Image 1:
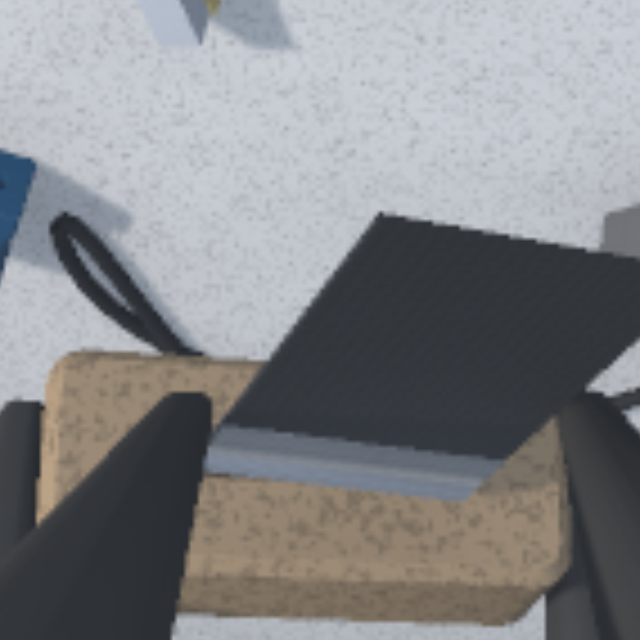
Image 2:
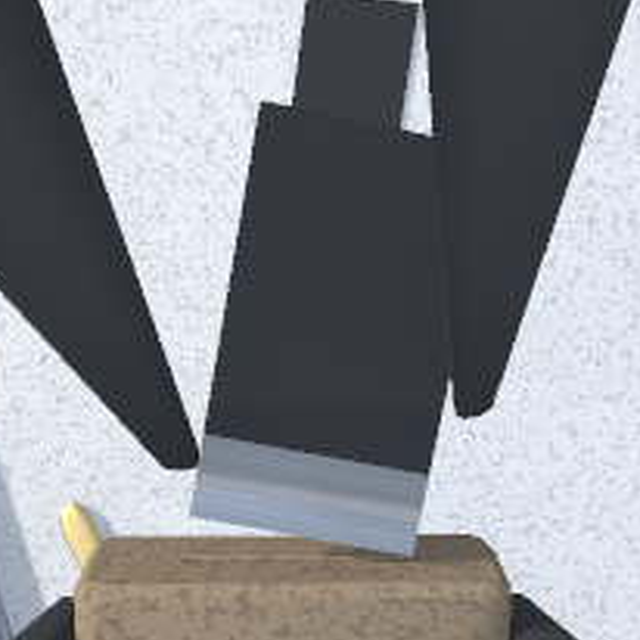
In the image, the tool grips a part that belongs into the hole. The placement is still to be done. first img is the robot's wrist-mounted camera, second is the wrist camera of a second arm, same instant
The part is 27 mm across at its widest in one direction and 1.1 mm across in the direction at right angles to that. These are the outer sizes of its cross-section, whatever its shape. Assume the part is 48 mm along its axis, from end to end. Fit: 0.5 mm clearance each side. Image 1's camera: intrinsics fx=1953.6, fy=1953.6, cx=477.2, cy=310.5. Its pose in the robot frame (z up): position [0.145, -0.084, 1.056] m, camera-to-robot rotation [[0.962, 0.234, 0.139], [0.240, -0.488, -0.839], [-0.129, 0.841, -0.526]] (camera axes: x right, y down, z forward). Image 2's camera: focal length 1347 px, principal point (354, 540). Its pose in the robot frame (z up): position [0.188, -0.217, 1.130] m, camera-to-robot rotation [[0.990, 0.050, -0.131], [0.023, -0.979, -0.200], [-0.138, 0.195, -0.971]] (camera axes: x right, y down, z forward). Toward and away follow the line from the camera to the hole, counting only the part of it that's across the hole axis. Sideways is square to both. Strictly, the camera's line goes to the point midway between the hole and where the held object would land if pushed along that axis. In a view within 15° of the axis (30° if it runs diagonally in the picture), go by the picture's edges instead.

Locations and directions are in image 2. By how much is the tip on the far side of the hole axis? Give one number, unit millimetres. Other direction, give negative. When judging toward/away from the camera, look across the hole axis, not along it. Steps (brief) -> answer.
Image 2: tip at (301, 535), hole at (300, 559)
Image 1: tip at (330, 480), hole at (323, 470)
Let g be the gap along the axis, d the offset away from image 2's camera, and s the offset to the right in image 2
s ≈ 0.1 mm
In image 2 it looks 2.9 mm out along the axis: 0.95 g + 0.31 d = 2.9
In image 1 it looks -0.6 mm out along the axis: 0.36 g + 0.86 d + 0.37 s = -0.6
Solving: g = 3.8 mm, d = -2.3 mm
Answer: -2.3
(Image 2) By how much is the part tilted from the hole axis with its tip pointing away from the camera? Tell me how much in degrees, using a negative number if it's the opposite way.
-4
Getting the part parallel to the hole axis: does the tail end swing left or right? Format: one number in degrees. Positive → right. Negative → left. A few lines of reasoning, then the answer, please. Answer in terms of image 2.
Tip at (301, 535)
30 mm back along its center line: (349, 284)
If it were straight, that would be at (300, 280)
The difference has a component of 49.2 px right
At about 8.82 px/mm, that's 49.2 / 8.82 = 5.6 mm
Its tail end leans asin(5.6 / 30) = 11° that way, so its tip points left
Answer: -11
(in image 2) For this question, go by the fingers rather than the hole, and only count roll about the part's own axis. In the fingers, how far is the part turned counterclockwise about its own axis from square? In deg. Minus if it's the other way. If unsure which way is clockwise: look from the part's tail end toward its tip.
1
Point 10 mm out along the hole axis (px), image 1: (340, 434)
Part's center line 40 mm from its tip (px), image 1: (505, 292)
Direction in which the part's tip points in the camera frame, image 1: [-0.40, 0.44, 0.81]
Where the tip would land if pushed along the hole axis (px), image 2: (301, 565)
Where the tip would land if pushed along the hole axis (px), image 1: (323, 493)
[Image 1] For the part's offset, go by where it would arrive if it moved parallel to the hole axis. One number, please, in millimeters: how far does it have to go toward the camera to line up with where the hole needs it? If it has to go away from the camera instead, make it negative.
-2.1 mm
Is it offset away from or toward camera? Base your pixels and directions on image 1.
Toward
